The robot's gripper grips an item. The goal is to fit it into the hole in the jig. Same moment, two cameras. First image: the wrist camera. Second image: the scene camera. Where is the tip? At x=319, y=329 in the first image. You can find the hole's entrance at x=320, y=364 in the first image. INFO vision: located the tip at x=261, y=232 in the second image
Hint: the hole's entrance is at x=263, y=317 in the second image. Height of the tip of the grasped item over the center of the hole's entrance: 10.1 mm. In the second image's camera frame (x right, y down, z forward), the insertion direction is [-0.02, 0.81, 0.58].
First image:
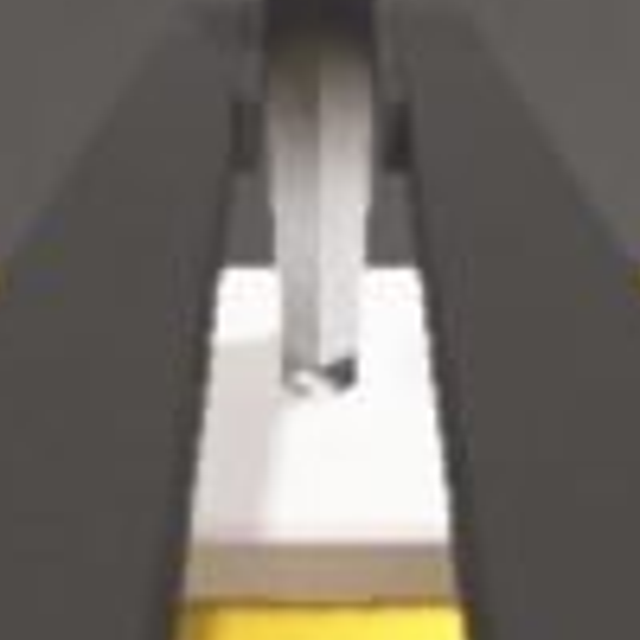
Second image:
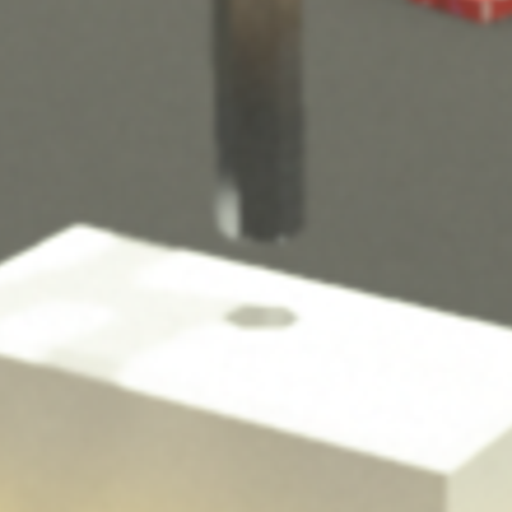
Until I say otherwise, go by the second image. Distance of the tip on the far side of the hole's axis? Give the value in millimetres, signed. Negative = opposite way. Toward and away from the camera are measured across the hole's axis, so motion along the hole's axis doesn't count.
0

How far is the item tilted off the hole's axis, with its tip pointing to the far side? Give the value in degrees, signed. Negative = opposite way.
0
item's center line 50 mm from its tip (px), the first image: x=319, y=93
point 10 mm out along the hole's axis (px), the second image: x=262, y=233
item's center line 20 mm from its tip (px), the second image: x=257, y=52
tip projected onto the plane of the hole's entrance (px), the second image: x=263, y=317
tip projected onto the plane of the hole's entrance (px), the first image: x=319, y=364
